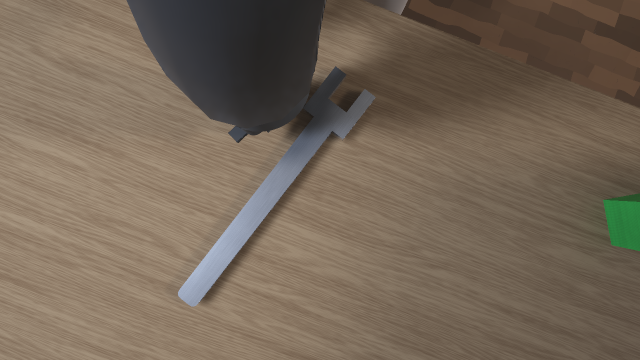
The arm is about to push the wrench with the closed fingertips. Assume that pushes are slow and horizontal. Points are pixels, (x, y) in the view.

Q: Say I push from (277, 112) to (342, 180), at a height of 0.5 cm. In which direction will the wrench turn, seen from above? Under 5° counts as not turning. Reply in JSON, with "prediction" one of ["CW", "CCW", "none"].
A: {"prediction": "CW"}
